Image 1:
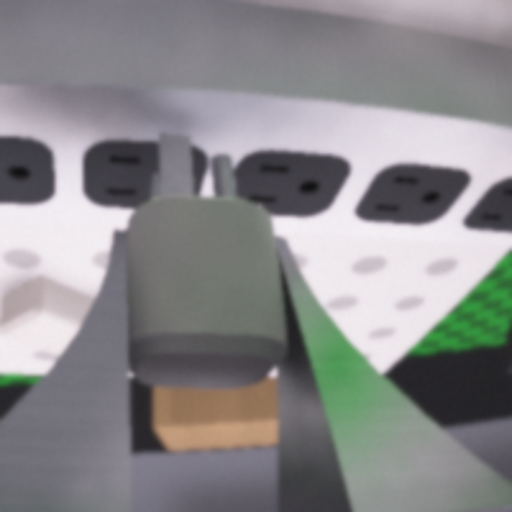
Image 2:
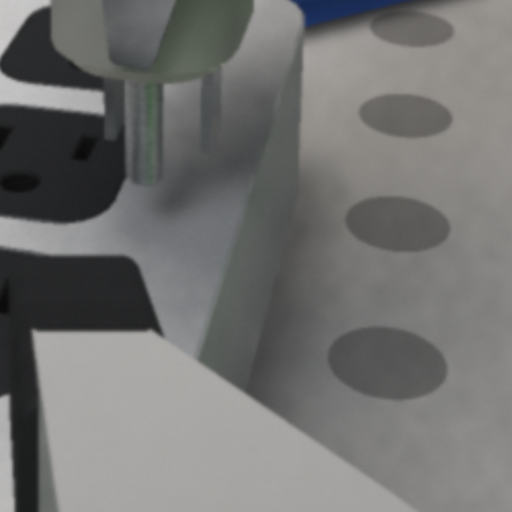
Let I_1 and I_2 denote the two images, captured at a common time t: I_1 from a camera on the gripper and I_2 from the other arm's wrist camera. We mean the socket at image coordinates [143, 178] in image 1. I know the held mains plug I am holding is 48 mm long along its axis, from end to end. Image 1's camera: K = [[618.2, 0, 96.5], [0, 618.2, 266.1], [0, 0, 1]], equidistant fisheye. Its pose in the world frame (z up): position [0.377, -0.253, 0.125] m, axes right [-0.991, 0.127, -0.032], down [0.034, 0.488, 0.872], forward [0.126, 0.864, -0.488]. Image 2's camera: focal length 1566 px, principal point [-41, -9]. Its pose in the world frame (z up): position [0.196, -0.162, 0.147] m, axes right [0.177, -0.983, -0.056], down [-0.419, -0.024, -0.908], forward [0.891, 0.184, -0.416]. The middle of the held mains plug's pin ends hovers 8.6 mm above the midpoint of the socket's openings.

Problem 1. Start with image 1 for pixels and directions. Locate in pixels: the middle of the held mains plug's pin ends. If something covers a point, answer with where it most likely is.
[194, 156]
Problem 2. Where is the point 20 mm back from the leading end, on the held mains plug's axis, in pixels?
[199, 236]
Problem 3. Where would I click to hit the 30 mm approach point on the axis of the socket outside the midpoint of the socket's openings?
[144, 287]
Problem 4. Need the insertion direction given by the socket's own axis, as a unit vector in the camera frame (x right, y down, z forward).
[0.03, -0.87, 0.49]
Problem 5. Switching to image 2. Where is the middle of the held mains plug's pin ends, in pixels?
[154, 155]
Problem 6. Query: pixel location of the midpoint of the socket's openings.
[31, 159]
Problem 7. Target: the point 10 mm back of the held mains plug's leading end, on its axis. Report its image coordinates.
[154, 86]
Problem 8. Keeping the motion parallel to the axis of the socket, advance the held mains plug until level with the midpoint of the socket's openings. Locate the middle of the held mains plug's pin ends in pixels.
[154, 211]
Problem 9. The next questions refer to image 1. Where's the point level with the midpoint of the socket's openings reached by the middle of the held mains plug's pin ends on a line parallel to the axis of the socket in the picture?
[191, 126]
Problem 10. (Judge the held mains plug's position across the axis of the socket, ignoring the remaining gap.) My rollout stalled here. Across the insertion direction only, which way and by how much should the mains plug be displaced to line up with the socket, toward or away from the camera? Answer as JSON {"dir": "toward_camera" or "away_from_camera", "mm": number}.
{"dir": "away_from_camera", "mm": 18.0}
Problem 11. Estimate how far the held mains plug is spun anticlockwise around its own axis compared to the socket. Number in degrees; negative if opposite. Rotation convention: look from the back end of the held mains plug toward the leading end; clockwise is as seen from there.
0
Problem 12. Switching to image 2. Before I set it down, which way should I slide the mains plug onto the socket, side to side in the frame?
Left
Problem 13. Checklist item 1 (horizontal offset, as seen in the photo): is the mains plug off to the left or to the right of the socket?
Right
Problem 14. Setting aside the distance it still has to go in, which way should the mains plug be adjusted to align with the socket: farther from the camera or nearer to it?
Farther
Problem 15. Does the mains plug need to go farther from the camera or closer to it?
Farther from the camera, by 13.8 mm.
